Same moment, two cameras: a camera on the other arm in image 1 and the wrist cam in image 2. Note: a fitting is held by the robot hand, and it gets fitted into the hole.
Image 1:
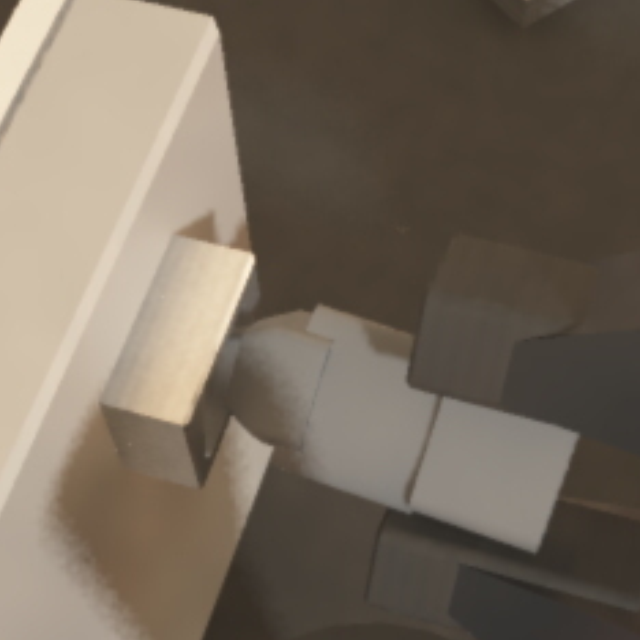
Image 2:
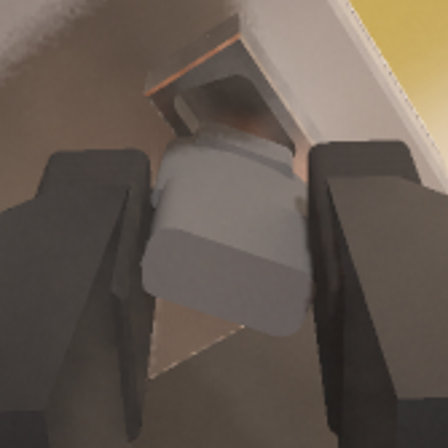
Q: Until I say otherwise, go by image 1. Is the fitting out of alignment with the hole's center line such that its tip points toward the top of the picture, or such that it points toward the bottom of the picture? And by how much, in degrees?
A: 4 degrees up

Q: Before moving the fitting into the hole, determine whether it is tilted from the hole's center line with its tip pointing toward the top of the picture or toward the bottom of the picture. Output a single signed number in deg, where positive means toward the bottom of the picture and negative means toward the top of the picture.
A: -4

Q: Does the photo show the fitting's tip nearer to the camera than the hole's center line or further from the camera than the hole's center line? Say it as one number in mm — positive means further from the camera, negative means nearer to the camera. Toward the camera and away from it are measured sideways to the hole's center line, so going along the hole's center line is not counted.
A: 2.0

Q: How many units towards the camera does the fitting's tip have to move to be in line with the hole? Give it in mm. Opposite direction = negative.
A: 2.0

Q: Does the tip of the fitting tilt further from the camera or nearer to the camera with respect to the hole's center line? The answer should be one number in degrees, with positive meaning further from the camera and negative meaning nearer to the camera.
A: 2

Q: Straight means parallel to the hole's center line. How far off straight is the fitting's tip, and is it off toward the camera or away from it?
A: 2°, away from the camera

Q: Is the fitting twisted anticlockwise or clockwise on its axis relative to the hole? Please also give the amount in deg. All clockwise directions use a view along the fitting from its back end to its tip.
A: 37 degrees anticlockwise
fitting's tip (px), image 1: [240, 368]
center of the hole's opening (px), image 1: [229, 374]
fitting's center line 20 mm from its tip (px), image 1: [427, 431]
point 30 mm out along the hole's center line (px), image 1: [523, 450]
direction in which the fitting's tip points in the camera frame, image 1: [-0.93, -0.34, 0.16]
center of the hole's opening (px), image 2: [240, 133]
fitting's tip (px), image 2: [239, 152]
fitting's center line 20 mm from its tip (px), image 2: [233, 220]
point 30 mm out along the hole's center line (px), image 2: [245, 259]
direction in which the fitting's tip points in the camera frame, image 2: [0.03, -0.43, 0.90]
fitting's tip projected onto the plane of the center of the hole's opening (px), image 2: [239, 150]
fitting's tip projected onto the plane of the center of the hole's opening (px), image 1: [236, 366]

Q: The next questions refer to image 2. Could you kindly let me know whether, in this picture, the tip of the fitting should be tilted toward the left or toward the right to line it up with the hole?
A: The tip should be tilted toward the left.

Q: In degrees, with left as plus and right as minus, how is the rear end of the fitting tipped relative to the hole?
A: +3°
